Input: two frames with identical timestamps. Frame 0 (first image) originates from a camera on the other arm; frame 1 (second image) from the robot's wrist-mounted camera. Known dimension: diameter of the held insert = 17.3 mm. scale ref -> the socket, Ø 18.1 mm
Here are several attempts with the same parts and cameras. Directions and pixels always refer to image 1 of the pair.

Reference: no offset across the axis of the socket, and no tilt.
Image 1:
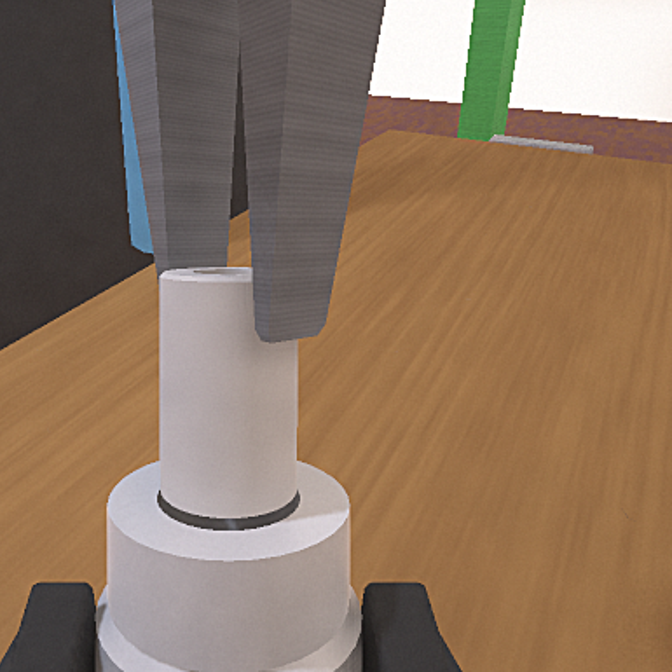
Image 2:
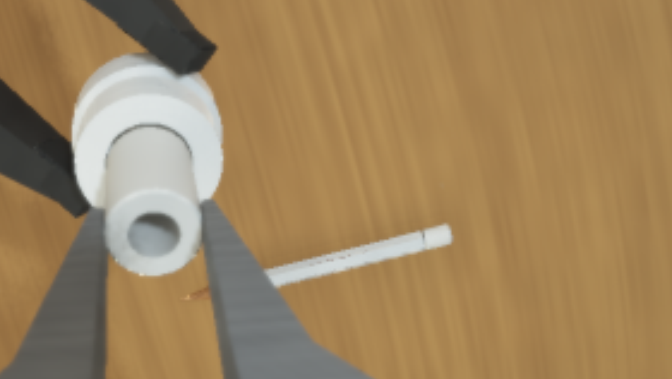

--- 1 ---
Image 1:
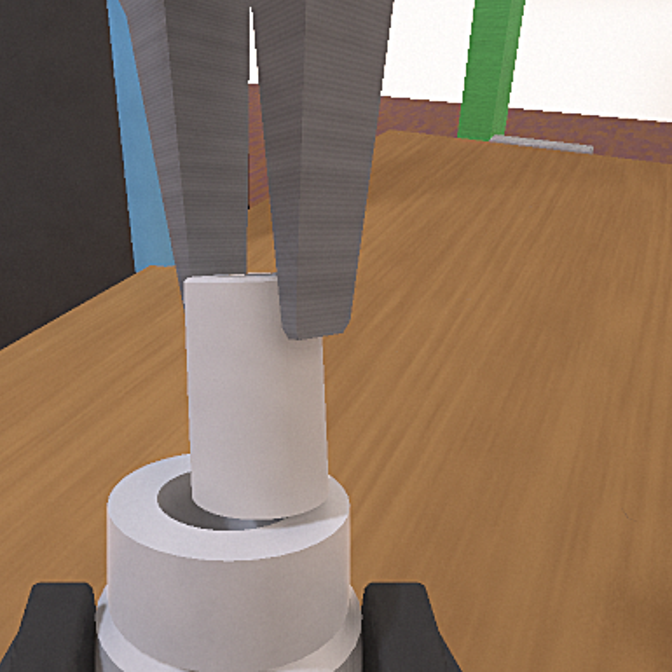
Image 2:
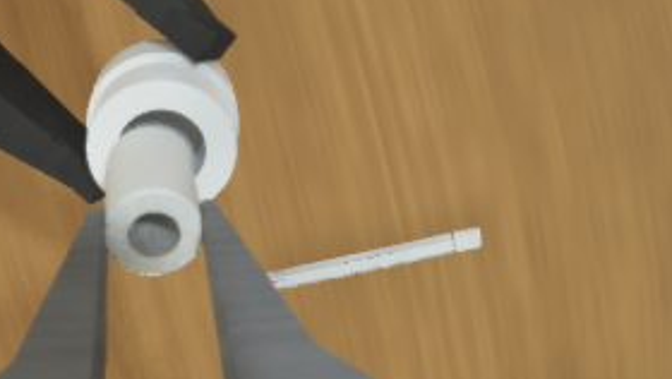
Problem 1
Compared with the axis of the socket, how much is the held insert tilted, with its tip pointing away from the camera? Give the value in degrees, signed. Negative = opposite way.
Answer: -3

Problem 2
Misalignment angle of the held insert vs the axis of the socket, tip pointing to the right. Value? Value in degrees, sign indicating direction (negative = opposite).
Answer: +2
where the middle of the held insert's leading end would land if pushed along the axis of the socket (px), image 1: [260, 495]

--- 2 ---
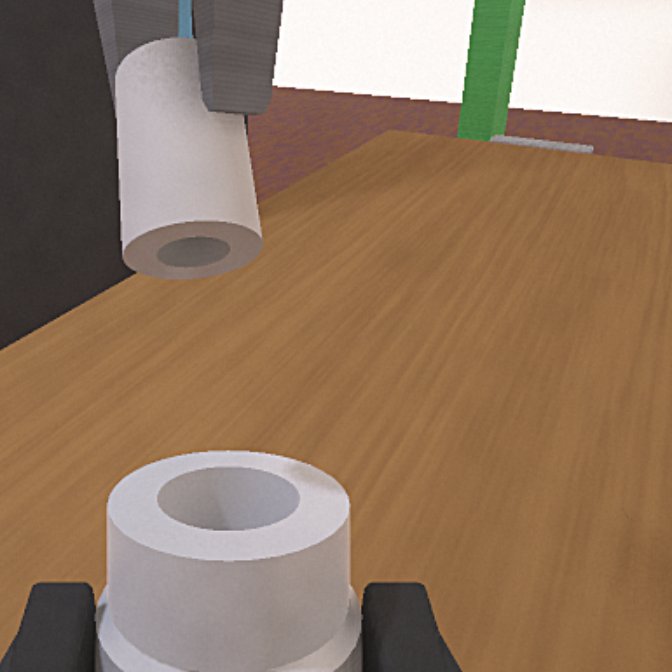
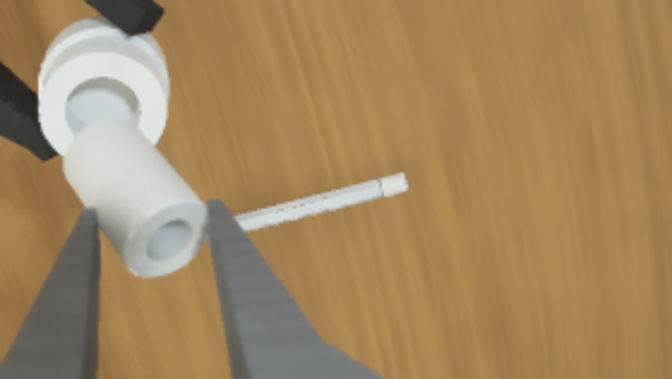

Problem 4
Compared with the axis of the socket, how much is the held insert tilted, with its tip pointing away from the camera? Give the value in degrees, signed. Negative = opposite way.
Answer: -26

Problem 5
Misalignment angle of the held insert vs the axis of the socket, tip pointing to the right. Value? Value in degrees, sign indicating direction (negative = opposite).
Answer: +6
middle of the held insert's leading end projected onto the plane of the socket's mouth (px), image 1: [193, 501]

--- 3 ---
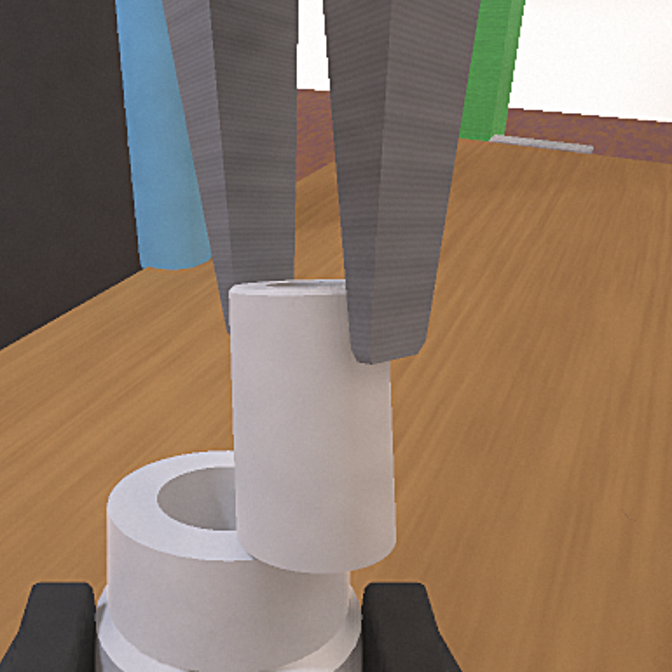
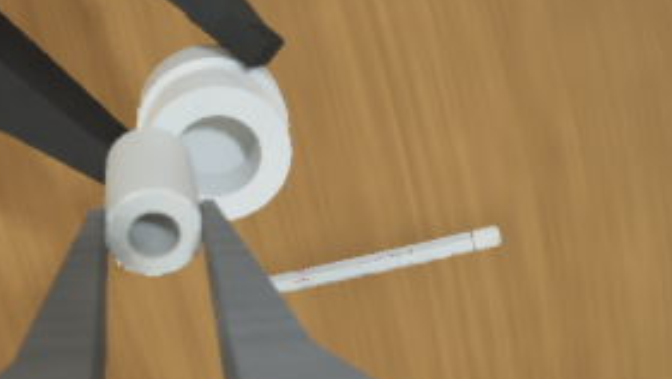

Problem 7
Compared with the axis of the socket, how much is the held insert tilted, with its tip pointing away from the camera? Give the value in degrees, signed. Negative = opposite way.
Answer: -2

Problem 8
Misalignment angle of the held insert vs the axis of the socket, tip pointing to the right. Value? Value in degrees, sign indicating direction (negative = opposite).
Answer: +2
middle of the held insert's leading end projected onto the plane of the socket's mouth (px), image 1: [315, 535]
